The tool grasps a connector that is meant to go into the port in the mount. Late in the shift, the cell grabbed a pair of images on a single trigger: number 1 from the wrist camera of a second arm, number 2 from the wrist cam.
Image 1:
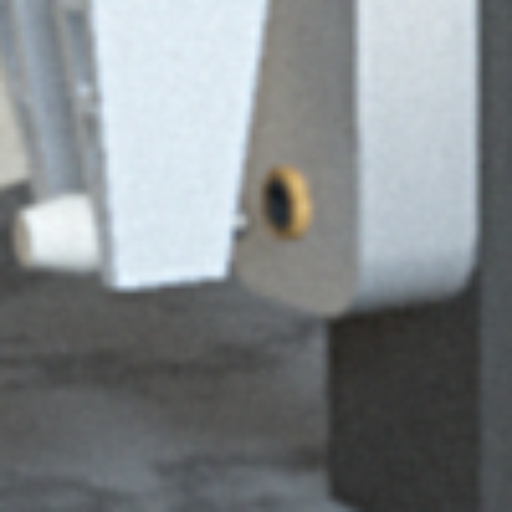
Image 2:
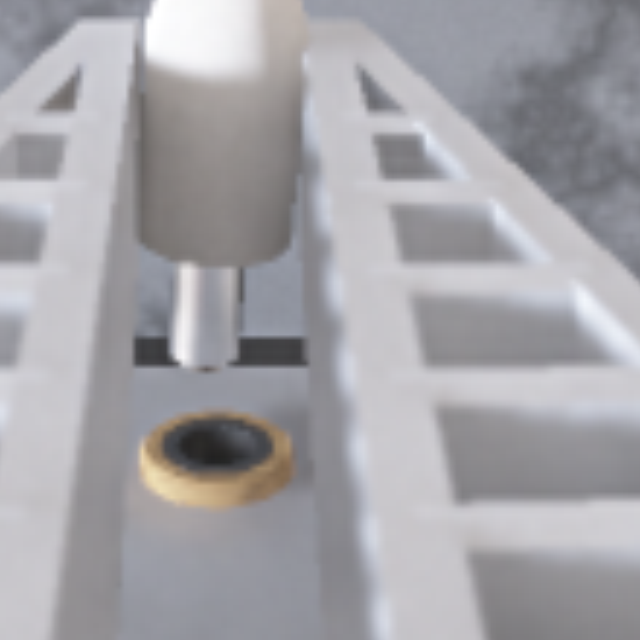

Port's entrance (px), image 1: (278, 204)
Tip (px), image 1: (243, 221)
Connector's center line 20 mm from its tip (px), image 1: (119, 231)
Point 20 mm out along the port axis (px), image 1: (161, 216)
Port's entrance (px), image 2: (217, 445)
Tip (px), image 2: (202, 359)
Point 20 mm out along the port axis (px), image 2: (217, 216)
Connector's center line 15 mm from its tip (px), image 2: (216, 185)
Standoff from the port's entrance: 6.8 mm
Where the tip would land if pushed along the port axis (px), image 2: (202, 433)
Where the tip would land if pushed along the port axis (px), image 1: (282, 217)
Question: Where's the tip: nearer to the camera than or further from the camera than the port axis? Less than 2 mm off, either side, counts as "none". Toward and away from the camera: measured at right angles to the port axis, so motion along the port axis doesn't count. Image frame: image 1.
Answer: none
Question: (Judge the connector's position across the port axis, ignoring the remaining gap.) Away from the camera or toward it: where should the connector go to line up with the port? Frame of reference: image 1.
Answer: Away from it
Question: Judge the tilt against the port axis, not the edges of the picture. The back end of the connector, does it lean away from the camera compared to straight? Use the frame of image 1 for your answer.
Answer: Yes
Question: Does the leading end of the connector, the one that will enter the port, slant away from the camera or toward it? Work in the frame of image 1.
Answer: toward
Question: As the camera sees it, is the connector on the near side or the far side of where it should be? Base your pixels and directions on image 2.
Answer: the far side
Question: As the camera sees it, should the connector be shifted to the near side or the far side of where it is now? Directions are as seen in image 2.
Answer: the near side
